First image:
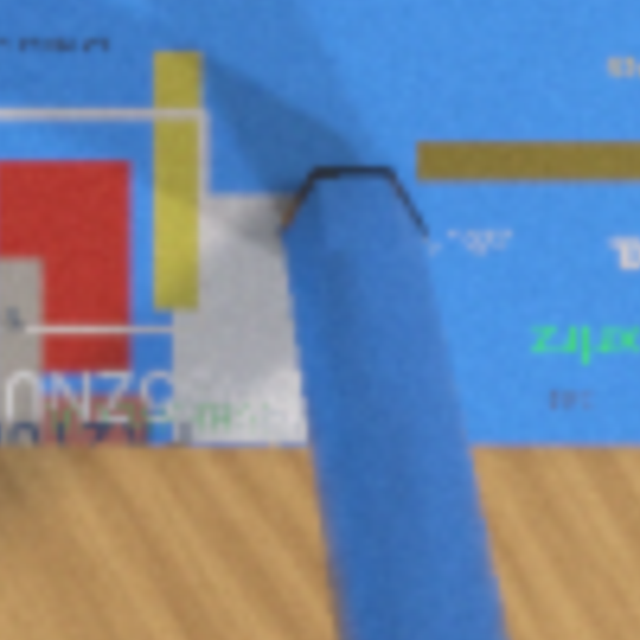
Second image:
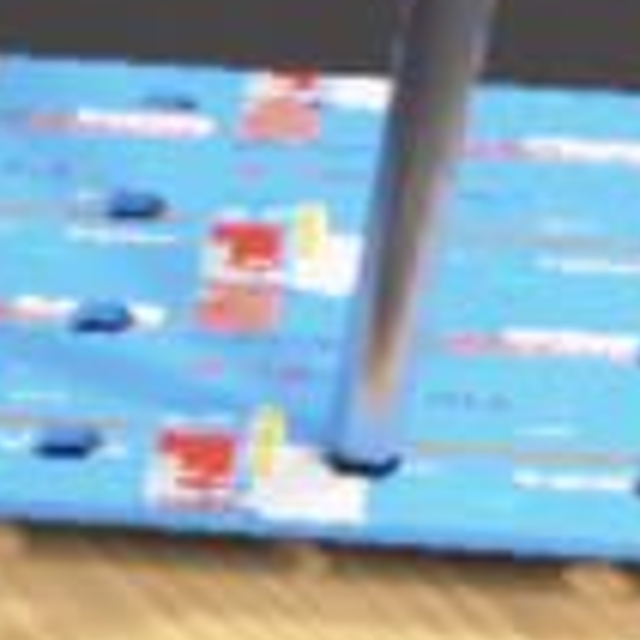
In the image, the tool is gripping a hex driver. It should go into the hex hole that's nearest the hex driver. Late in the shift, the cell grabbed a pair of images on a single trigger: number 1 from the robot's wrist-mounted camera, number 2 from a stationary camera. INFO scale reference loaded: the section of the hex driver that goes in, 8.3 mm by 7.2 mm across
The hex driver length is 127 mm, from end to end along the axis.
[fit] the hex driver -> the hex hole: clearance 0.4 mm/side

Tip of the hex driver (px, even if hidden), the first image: [351, 230]
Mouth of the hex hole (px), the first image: [352, 231]
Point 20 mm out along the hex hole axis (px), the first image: [335, 364]
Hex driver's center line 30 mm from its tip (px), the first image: [398, 504]
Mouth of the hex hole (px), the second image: [362, 461]
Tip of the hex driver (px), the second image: [364, 443]
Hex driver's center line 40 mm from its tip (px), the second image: [428, 109]
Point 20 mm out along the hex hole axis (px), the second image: [370, 285]
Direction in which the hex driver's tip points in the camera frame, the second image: [-0.14, 0.82, 0.56]
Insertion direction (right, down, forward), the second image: [-0.03, 0.89, 0.46]
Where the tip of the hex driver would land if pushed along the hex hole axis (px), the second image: [363, 458]
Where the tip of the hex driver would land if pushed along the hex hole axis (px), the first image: [352, 220]
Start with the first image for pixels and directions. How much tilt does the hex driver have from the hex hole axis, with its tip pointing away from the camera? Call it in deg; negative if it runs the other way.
-5
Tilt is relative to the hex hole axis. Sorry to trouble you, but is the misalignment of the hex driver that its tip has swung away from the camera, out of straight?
No
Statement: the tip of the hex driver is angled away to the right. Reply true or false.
false
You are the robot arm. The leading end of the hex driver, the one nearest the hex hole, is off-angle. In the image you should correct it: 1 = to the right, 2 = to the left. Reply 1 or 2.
1
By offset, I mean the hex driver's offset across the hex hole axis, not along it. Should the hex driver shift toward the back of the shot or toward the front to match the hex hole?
Toward the back
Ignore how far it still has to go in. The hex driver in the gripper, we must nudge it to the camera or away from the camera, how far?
Away from the camera, 1 mm.
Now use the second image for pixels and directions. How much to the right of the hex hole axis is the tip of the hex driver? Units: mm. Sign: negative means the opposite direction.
0
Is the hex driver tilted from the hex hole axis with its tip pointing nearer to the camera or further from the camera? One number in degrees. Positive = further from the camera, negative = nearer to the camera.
7
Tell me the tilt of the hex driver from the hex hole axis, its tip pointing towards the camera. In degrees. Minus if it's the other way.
-7
